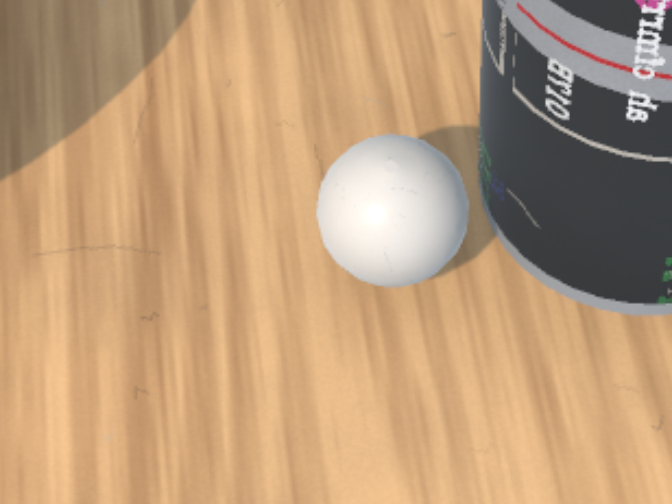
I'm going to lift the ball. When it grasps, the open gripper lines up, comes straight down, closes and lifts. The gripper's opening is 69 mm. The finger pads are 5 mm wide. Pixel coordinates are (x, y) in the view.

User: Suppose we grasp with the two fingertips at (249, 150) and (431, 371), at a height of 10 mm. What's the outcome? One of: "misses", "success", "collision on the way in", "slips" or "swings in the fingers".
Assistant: slips
